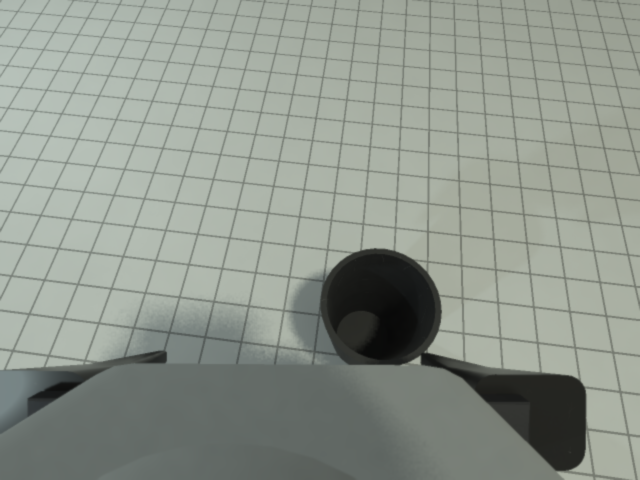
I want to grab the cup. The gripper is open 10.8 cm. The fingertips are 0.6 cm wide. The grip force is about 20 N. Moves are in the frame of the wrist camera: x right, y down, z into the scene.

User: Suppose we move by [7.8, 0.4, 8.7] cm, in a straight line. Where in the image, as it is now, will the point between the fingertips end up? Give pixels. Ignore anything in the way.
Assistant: [421, 323]

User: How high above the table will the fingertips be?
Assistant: 5.7 cm

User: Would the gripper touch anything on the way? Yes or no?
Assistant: Yes
